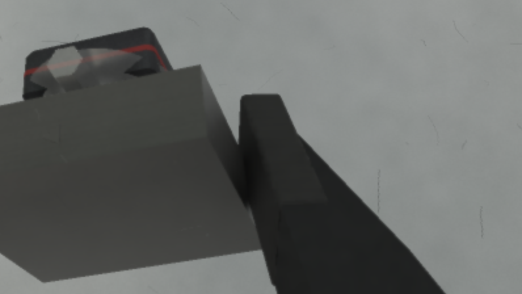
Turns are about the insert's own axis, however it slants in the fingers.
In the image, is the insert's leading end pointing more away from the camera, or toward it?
Away
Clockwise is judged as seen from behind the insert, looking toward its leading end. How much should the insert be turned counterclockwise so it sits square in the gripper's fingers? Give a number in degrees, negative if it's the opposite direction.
-18
